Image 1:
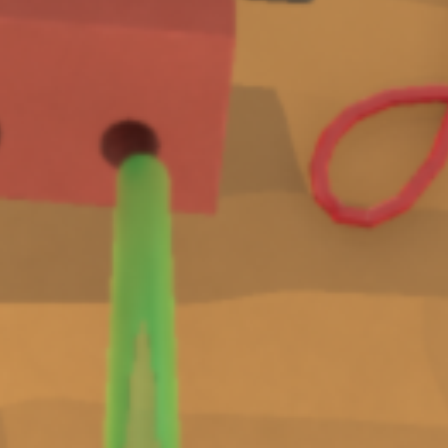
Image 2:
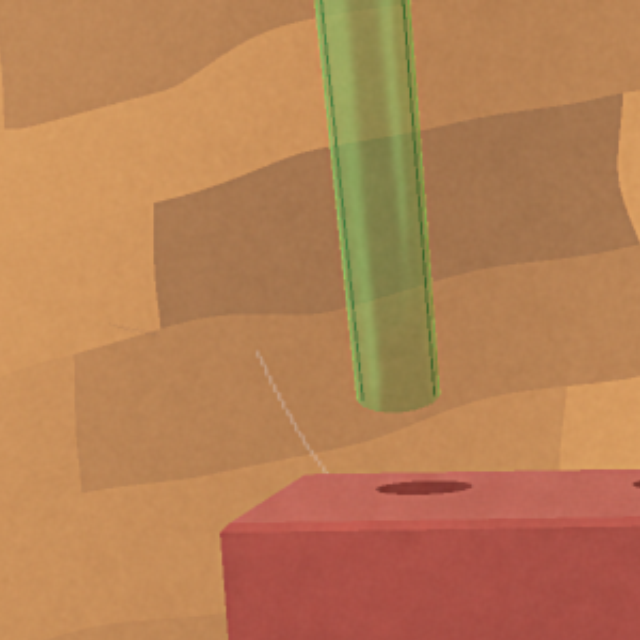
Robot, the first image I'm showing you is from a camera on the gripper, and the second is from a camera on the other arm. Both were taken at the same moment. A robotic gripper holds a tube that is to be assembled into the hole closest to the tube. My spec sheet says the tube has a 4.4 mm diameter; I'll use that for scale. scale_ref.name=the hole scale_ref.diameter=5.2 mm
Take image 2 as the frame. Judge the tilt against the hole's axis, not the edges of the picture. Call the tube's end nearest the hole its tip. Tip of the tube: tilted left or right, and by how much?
Right by 2°

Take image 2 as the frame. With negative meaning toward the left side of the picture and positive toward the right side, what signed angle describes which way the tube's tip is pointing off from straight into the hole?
+2°

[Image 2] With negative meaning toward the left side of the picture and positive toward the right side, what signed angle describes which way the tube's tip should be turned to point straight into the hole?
-2°

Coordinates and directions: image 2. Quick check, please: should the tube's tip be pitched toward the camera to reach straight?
Yes

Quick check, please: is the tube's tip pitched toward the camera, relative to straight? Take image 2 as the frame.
No

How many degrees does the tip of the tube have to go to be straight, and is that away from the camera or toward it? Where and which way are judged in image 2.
19°, toward the camera

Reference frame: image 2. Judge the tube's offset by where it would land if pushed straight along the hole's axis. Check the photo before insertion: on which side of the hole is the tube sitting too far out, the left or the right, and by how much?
The left, 1.1 mm

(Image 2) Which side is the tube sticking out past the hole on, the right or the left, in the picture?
left
